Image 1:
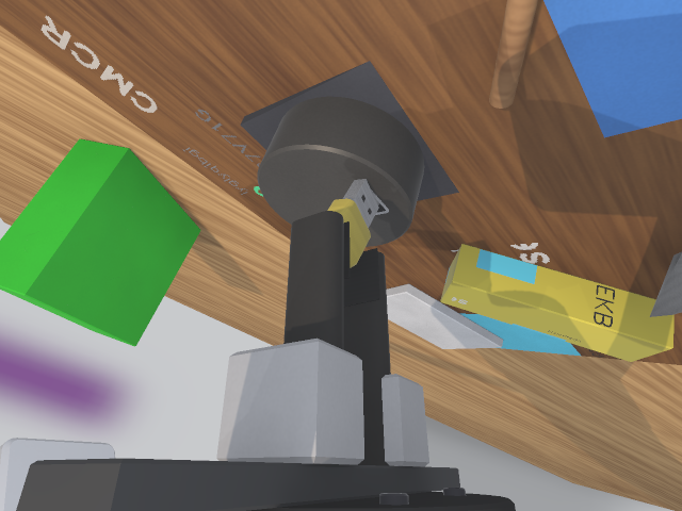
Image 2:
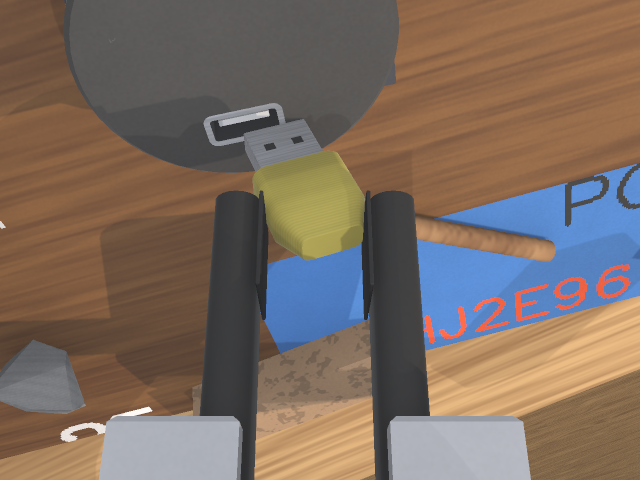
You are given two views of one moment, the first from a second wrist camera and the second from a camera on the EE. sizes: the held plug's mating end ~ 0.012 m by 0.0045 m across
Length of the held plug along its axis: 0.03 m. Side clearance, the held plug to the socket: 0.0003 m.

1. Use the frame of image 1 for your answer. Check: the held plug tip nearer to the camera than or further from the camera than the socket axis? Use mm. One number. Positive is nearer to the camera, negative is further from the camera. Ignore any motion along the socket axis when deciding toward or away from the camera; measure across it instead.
5.3
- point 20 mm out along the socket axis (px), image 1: [354, 251]
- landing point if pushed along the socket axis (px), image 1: [368, 190]

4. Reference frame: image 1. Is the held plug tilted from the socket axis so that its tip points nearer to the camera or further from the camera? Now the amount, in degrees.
further, 9 degrees
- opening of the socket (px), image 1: [370, 200]

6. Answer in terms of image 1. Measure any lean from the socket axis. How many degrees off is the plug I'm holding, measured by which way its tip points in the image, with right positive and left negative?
9°

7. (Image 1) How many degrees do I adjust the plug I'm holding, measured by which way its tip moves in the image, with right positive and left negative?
-9°
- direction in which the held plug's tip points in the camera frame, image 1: [0.40, -0.72, 0.57]
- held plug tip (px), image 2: [274, 134]
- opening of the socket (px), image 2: [245, 125]
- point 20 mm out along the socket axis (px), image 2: [254, 200]
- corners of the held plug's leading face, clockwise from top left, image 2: [243, 132], [303, 117], [304, 136], [245, 151]
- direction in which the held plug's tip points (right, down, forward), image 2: [-0.35, -0.68, 0.64]
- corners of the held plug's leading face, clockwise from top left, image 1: [354, 179], [366, 178], [379, 207], [367, 208]

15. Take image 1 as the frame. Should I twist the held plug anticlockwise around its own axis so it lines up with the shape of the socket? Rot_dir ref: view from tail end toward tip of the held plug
yes
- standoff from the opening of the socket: 1.5 mm

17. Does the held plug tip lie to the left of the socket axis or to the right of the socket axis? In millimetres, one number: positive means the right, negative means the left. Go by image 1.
-1.7

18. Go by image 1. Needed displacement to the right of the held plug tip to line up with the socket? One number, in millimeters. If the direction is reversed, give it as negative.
1.7
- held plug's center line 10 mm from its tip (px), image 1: [355, 214]
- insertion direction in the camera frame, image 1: [0.27, -0.85, 0.45]
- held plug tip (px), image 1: [367, 193]
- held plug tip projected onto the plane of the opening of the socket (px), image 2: [273, 129]

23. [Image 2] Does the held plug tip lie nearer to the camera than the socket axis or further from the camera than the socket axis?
further

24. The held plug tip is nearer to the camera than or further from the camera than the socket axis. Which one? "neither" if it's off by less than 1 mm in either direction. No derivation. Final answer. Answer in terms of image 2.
further
